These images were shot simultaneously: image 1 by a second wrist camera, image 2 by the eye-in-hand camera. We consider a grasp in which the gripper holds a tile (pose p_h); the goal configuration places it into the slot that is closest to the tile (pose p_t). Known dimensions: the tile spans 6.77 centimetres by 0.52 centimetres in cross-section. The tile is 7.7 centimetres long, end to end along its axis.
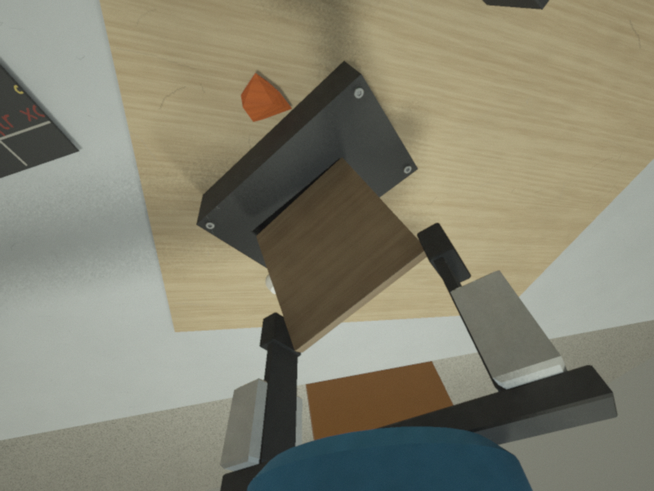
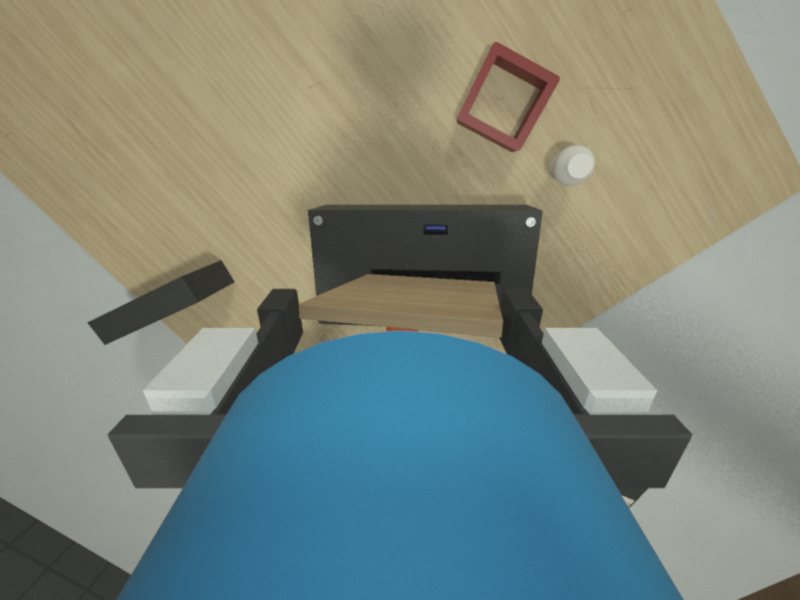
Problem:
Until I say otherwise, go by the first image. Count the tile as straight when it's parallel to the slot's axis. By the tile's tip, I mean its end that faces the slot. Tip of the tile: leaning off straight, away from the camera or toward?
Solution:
Toward
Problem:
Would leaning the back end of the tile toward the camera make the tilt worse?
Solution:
No
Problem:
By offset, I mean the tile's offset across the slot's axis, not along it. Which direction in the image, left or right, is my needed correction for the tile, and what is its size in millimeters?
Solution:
Left, 1.9 mm
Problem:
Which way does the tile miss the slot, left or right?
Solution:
right
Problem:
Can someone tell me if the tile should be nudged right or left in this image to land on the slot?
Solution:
It should be nudged left.
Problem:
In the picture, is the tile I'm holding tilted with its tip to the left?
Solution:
Yes
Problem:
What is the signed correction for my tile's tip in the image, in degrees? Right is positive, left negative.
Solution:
10°
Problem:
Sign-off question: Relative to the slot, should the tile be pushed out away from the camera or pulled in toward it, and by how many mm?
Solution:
Out away from the camera, 3.1 mm
